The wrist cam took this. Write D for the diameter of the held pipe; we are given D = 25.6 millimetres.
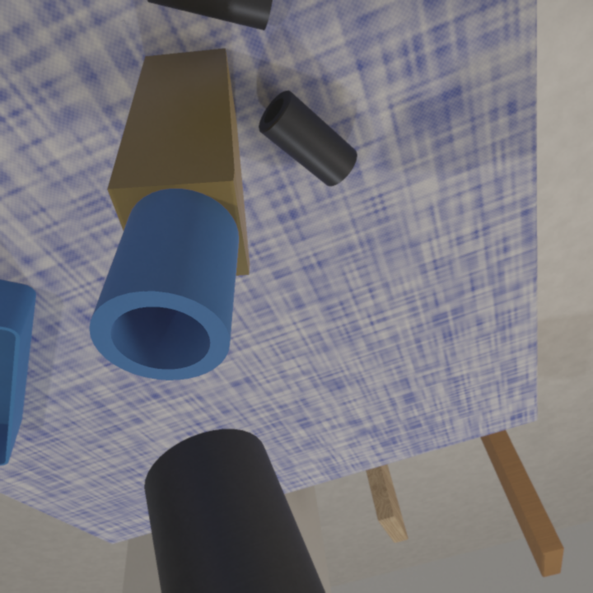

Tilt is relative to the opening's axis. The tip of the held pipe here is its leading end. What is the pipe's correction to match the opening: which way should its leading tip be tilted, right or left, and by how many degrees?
Right, 17 degrees

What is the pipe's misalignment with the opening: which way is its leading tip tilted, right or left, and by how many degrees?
Left, 17 degrees

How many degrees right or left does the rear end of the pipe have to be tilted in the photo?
17° left.

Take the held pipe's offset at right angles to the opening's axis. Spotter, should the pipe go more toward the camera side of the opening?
No

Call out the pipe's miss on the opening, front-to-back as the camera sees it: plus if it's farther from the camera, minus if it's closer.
-6 mm

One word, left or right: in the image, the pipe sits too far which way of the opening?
right

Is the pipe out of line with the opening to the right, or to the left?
right

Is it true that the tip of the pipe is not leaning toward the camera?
Yes

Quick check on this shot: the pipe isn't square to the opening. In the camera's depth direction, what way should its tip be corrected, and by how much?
Toward the camera, 14°
